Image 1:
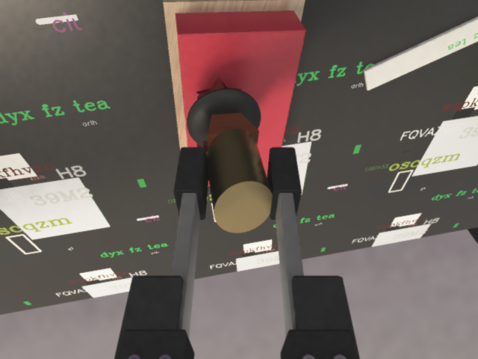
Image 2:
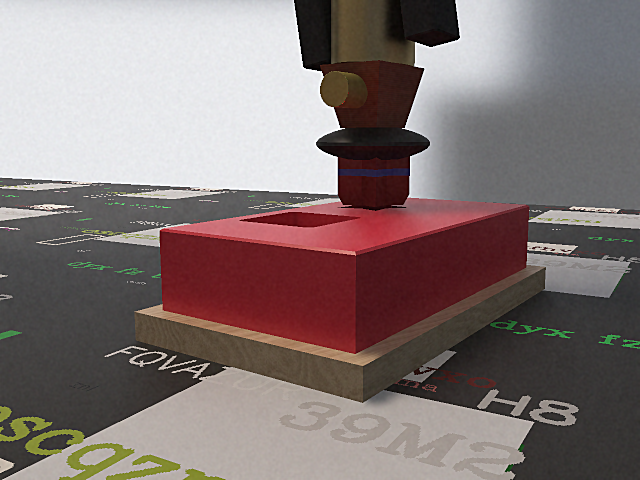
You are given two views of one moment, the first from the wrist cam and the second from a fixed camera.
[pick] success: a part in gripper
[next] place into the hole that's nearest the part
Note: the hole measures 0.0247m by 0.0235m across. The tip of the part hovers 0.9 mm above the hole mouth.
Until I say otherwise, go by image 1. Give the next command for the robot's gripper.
It's lined up and straight, so slide it straight in.
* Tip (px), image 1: x=219, y=97
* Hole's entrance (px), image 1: x=218, y=96
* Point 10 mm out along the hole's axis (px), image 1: x=221, y=108
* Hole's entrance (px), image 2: x=372, y=206
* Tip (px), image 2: x=372, y=203
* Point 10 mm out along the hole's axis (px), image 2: x=372, y=176
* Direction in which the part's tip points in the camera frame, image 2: [0.00, 0.99, 0.16]
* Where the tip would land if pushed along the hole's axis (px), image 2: x=372, y=206
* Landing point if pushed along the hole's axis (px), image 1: x=218, y=96
